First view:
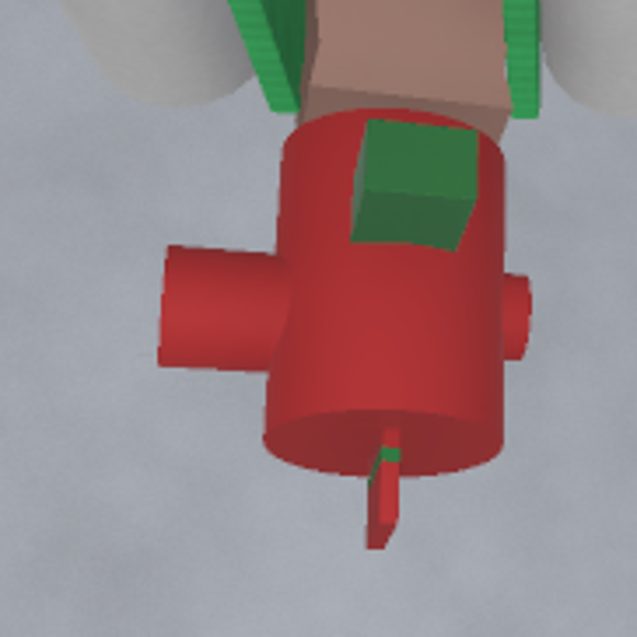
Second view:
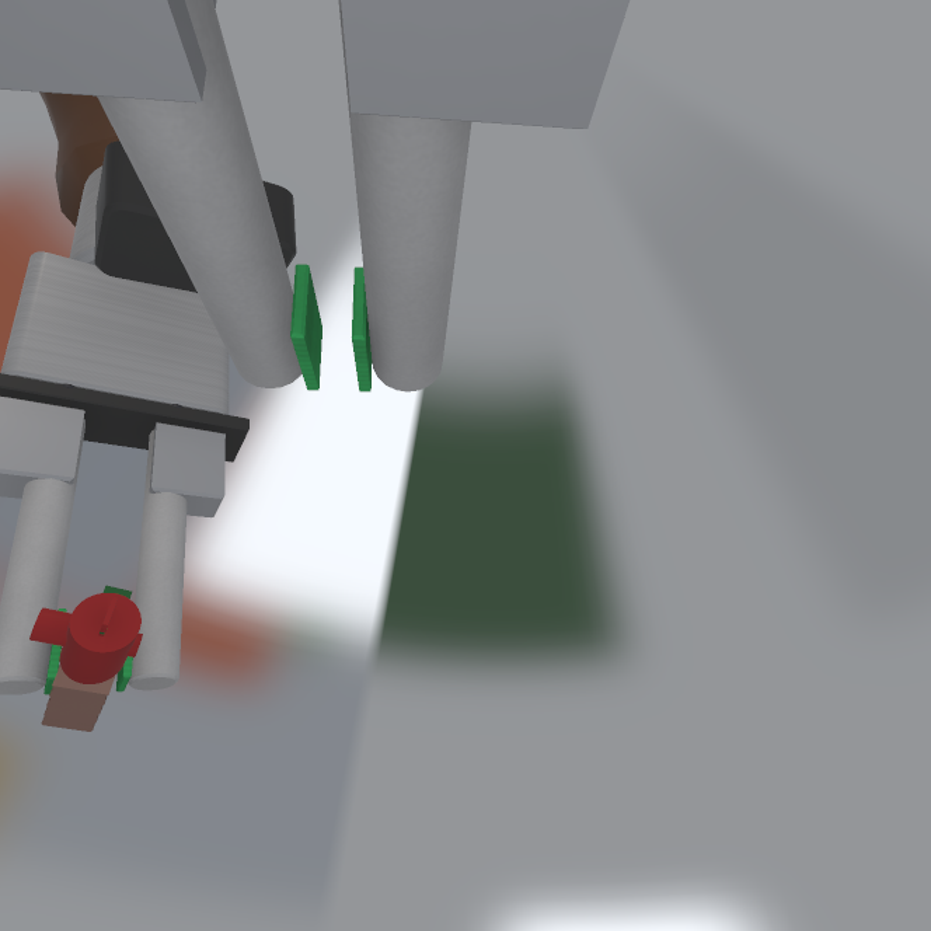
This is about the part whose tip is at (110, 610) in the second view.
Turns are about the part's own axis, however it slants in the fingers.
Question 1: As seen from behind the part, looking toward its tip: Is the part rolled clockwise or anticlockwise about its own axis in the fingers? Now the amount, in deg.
anticlockwise, 12 degrees
